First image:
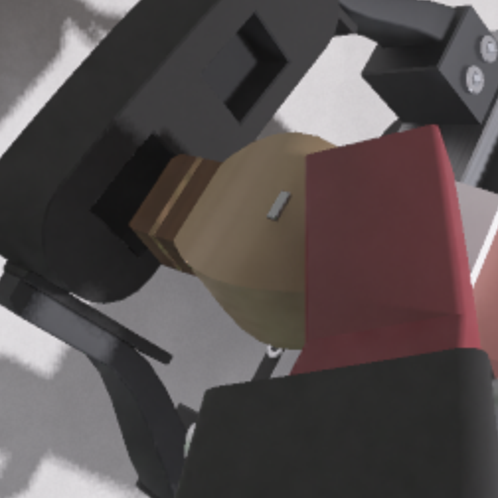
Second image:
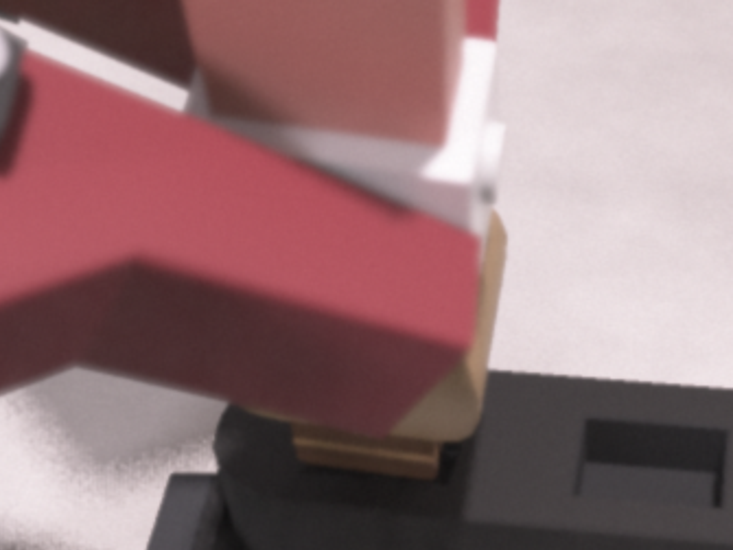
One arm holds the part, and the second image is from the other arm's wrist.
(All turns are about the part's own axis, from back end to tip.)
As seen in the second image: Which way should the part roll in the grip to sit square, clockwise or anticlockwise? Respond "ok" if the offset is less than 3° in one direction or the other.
anticlockwise

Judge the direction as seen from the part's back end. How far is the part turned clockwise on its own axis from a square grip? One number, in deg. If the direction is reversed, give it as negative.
5

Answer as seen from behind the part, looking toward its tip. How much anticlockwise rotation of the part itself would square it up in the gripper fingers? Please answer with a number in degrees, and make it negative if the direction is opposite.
5

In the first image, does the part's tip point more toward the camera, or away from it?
away
